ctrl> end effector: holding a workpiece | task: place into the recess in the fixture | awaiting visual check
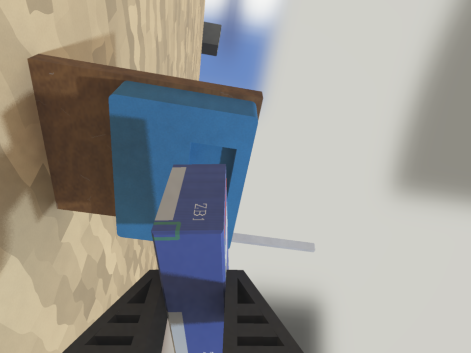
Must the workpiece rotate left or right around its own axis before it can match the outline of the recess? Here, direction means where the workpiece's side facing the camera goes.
Right
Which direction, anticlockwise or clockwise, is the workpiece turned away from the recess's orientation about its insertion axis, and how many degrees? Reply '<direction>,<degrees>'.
anticlockwise,10
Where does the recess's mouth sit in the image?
[206, 197]
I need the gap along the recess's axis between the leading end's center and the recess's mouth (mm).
30.6 mm
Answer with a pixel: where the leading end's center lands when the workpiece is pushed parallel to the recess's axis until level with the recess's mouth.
[210, 180]
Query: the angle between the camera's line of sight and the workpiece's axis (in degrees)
40°
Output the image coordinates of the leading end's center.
[204, 226]
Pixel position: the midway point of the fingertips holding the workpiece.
[197, 283]
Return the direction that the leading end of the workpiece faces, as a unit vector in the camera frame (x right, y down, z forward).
[-0.01, -0.51, 0.86]
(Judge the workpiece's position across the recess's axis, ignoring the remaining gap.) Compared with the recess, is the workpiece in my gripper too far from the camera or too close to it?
It's too close to the camera.
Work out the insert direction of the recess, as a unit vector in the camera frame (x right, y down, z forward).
[0.01, -0.56, 0.83]
